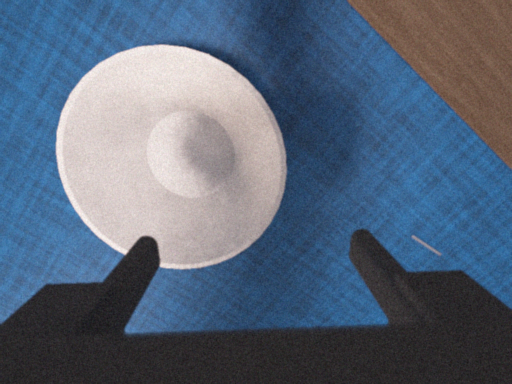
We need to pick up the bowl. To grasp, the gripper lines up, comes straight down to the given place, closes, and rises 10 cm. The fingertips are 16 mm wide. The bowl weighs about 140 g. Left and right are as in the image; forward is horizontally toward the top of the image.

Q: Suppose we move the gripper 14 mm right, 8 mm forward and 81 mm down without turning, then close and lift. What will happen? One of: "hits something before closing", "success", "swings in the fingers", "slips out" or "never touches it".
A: swings in the fingers
